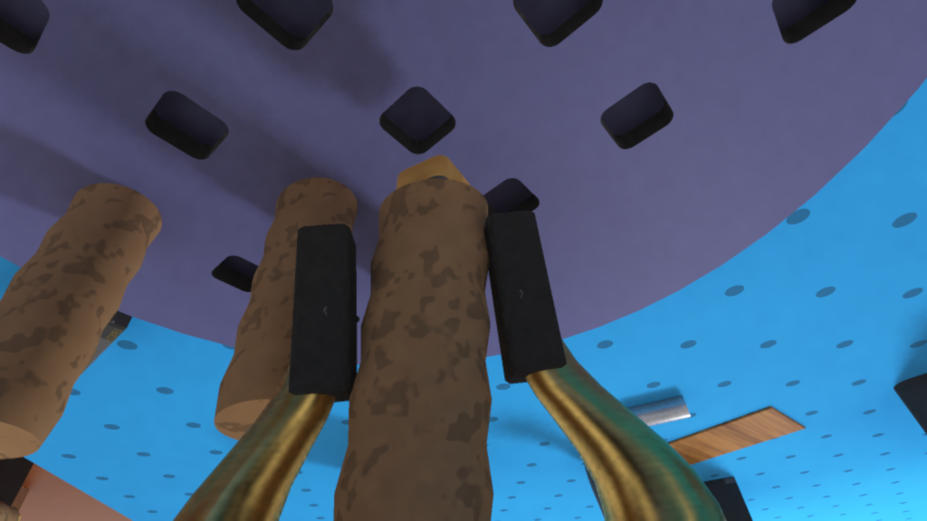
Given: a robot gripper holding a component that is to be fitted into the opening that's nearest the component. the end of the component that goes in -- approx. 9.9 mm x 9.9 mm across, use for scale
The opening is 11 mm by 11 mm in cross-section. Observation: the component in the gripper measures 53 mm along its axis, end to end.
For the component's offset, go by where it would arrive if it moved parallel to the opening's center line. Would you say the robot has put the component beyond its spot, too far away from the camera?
Yes

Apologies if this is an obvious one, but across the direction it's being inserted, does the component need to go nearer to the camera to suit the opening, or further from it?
nearer

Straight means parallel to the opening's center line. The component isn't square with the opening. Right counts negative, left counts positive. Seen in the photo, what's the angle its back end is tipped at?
4°

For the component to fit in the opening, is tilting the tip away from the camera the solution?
Yes

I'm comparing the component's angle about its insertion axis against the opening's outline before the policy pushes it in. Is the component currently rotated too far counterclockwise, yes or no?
No.

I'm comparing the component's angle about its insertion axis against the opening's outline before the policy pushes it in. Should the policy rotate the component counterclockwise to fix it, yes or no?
Yes.

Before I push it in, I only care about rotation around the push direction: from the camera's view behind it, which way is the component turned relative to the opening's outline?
Clockwise

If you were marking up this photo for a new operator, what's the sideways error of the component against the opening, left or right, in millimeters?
Right, 2.9 mm

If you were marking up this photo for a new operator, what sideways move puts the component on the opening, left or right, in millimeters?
Left, 2.9 mm

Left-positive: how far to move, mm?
2.9 mm

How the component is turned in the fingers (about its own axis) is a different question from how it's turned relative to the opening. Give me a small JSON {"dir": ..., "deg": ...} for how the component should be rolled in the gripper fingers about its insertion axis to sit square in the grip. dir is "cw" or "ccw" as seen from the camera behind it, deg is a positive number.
{"dir": "cw", "deg": 32}

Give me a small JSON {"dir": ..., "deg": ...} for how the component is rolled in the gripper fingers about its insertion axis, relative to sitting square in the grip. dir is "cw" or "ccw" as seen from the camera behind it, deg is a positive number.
{"dir": "ccw", "deg": 32}
